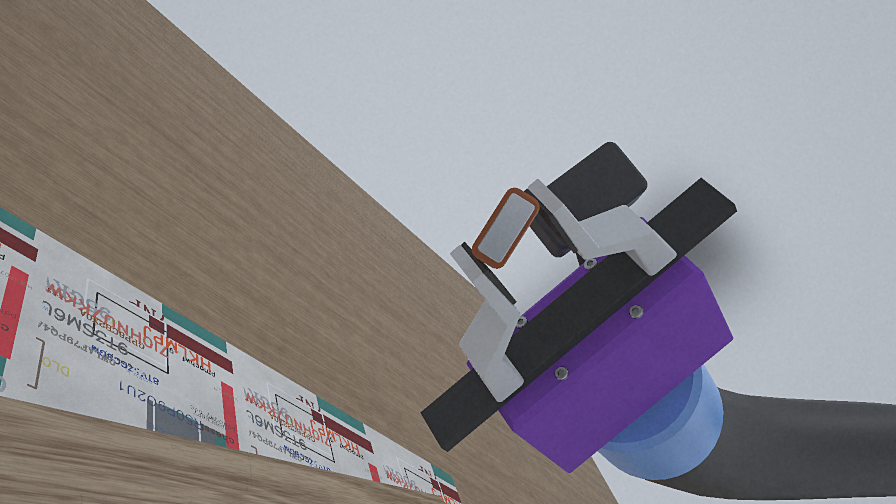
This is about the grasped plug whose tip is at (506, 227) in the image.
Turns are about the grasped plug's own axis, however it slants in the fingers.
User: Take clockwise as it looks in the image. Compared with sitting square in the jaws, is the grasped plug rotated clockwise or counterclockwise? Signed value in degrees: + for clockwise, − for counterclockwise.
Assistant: -17

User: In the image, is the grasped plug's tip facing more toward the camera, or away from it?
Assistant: toward

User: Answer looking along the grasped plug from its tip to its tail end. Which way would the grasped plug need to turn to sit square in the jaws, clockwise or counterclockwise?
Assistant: clockwise

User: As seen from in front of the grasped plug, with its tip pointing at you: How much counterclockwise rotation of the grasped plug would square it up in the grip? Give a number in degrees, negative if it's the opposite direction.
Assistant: -17
